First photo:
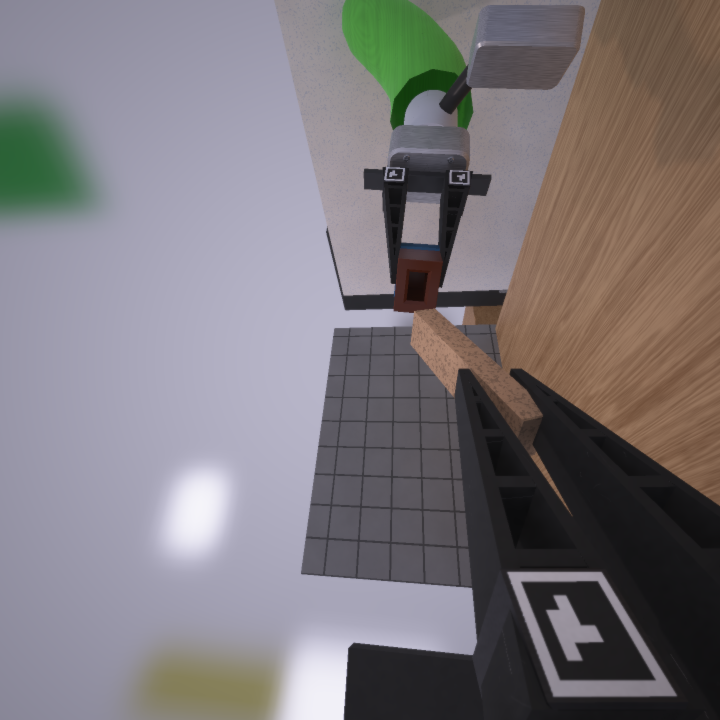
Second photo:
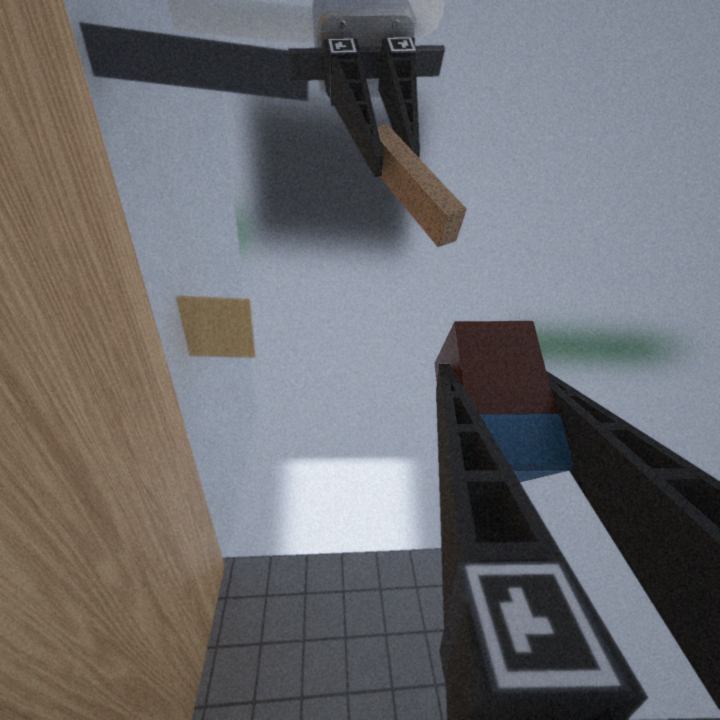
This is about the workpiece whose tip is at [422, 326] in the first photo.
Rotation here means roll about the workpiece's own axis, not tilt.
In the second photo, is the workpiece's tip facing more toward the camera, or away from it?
toward

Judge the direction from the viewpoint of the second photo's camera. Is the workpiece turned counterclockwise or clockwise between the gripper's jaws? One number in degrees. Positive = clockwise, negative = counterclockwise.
-1
